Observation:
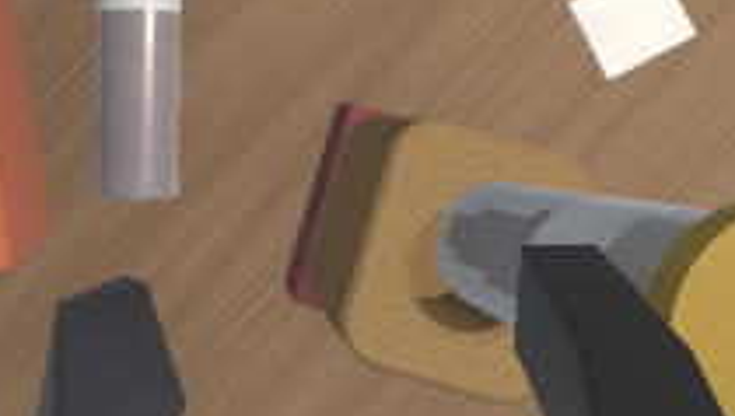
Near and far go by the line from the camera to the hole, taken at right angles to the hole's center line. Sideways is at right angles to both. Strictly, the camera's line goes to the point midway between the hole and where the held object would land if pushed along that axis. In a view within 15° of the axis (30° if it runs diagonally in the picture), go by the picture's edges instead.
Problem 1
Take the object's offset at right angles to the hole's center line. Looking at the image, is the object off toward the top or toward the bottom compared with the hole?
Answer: It's off toward the top of the image.
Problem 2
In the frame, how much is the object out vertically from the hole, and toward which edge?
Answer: 8 mm, toward the top edge
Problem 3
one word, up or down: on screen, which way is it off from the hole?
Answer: up
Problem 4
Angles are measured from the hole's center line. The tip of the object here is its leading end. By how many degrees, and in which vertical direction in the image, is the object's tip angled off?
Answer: 2° down
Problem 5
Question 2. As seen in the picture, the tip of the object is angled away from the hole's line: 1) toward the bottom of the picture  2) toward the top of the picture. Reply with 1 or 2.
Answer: 1
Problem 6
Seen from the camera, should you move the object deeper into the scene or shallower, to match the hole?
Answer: Deeper
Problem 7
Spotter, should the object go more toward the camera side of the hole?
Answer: No
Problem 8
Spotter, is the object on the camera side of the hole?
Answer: Yes
